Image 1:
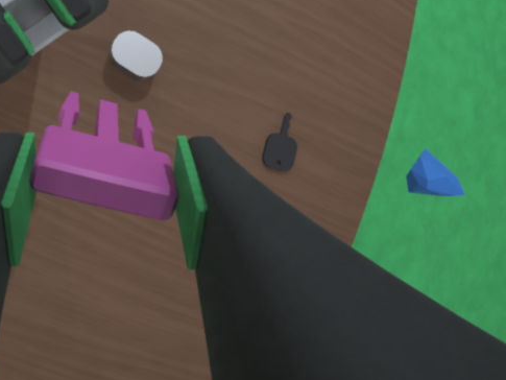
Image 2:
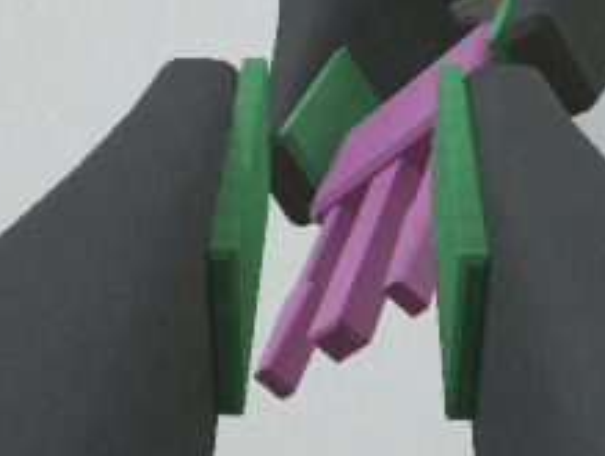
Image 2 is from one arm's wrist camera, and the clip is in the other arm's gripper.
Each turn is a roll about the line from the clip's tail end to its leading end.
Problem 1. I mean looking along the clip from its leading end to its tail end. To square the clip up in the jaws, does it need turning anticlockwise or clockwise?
Clockwise
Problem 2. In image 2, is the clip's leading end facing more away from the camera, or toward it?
Toward
